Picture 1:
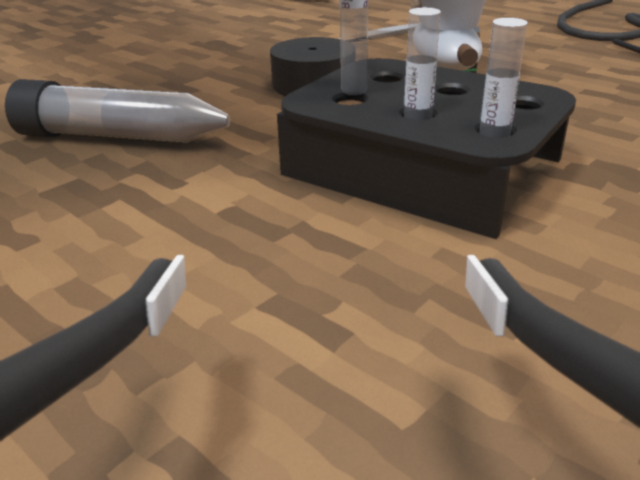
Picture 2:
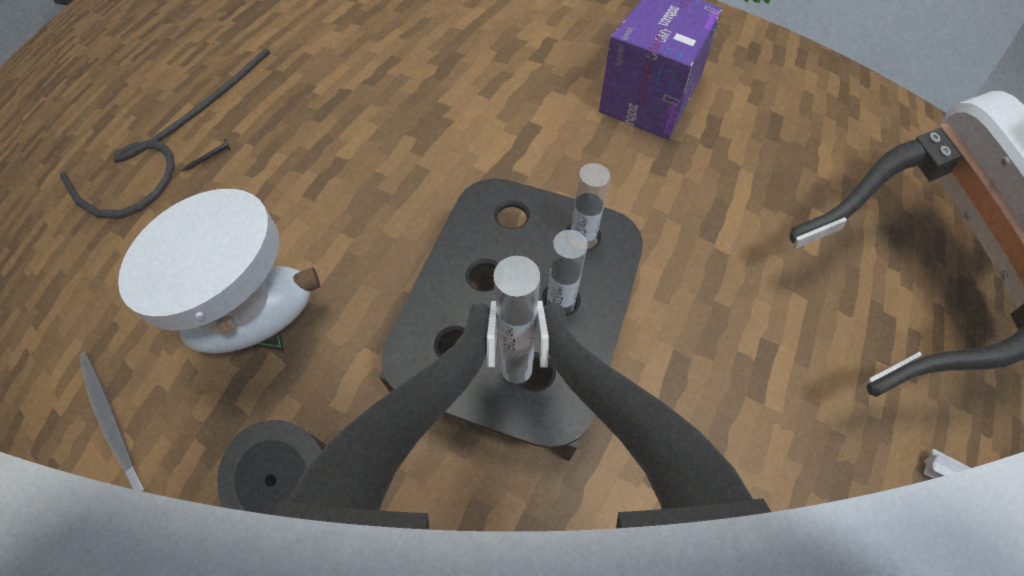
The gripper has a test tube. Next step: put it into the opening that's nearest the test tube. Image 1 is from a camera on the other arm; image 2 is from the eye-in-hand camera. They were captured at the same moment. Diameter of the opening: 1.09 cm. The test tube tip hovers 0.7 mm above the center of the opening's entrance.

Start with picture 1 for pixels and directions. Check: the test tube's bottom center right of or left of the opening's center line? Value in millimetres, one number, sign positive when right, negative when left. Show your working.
Bottom at (354, 90), opening at (350, 98)
Gap along the axis ≈ 0.7 mm
Pushed straight in, it lands at (354, 92)
Its miss has a component of 4.3 px right
Scale that way ≈ 2.77 px/mm
Offset = 4.3 / 2.77 = 1.6 mm
Final answer: +1.6
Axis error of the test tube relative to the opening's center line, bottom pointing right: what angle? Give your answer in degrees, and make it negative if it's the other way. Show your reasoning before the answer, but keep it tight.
Bottom at (354, 90)
20 mm back along its center line: (353, 35)
If it were straight, that would be at (354, 35)
The difference has a component of 0.8 px left
At about 2.88 px/mm, that's 0.8 / 2.88 = 0.3 mm
Its tail end leans asin(0.3 / 20) = 1° that way, so its bottom points right
Final answer: +1
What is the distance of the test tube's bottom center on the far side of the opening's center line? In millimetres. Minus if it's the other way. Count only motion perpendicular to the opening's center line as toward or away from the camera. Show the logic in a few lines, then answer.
Picture 1: bottom at (354, 90), opening at (350, 98)
Picture 2: bottom at (516, 369), opening at (535, 371)
Let g be the gap along the axis, d the offset away from picture 1's camera, and s the offset to the right in picture 1
s ≈ 1.6 mm
In picture 1 it looks 2.5 mm out along the axis: 0.94 g + 0.34 d = 2.5
In picture 2 it looks -5.7 mm across the axis (right is positive): -0.94 d - 0.33 s = -5.7
Solving: g = 0.7 mm, d = 5.5 mm
Final answer: +5.5
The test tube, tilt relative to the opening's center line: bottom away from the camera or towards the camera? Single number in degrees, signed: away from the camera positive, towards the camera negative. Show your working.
If it were straight, the test tube would be seen about 70° from end-on
It's seen about 71° from end-on
Its tail end leans 71 - 70 = 1° away from the camera, so its bottom points towards the camera
Final answer: -1
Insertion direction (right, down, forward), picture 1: [0.02, 0.84, 0.54]
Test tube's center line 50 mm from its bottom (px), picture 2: (516, 297)
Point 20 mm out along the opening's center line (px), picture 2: (537, 347)
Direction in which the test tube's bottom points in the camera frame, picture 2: [0.01, 0.47, 0.89]
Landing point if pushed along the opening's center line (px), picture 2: (516, 370)
